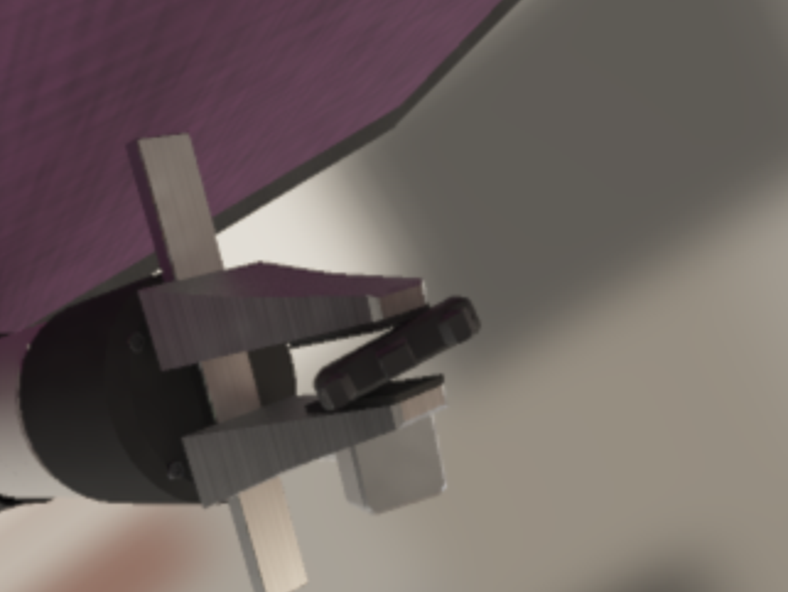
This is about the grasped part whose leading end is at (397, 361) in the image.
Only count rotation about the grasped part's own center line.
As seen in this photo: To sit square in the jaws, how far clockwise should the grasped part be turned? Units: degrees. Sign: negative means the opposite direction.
14
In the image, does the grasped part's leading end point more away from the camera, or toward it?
toward
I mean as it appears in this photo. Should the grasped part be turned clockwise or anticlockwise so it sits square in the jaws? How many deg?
14° clockwise
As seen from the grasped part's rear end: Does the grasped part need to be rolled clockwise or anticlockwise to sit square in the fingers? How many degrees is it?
14° anticlockwise
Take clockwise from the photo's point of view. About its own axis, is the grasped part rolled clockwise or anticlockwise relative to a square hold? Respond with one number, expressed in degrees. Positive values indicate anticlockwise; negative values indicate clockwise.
14
